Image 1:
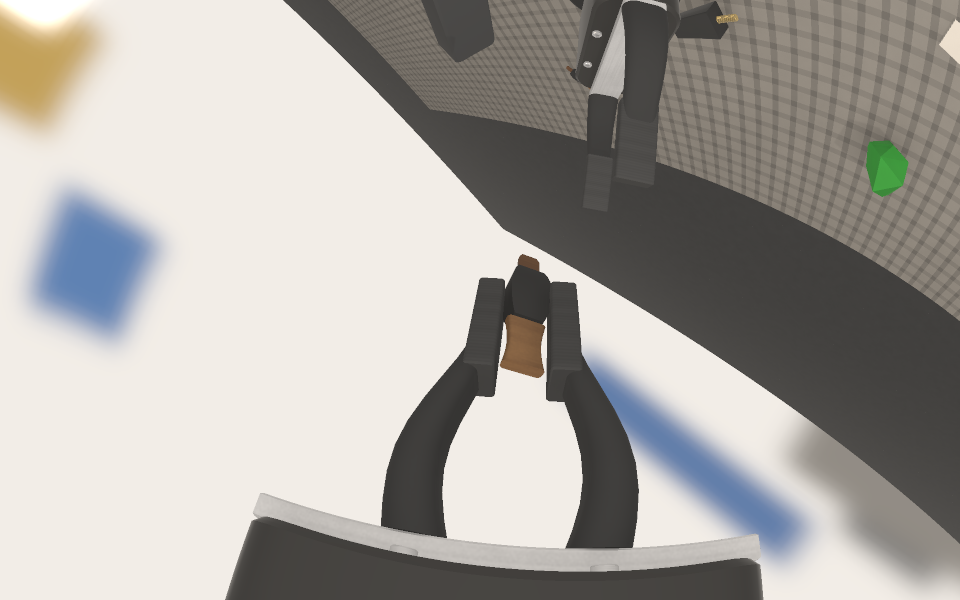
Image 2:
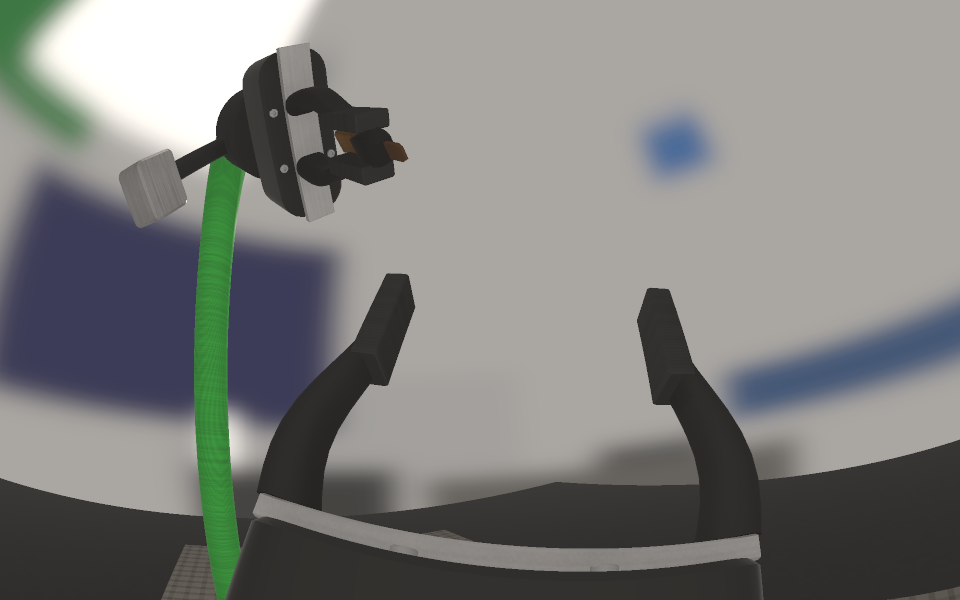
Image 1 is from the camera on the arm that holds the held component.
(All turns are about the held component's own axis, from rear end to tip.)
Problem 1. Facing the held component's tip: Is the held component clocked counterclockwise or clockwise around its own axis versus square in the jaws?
Counterclockwise
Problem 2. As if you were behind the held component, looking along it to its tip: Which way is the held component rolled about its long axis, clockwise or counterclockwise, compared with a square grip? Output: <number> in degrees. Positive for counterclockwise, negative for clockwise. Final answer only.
-20
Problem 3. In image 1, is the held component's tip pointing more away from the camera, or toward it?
Away
